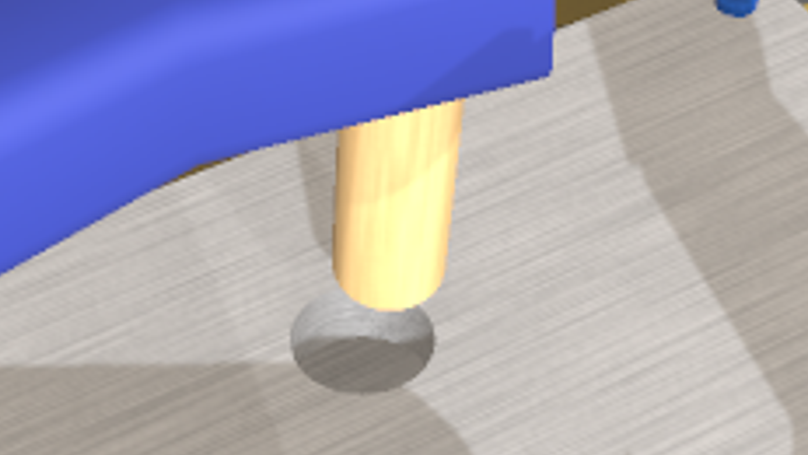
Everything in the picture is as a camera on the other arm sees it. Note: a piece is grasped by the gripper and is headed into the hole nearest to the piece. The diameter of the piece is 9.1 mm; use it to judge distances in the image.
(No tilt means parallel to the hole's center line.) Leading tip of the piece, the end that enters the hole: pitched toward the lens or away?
Away
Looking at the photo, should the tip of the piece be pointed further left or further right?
It should be pointed further right.
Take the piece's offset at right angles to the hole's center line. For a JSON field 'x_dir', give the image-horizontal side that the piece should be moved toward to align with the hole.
left
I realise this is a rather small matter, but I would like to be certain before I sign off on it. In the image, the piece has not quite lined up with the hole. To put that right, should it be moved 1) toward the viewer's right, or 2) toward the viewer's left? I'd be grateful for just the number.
2
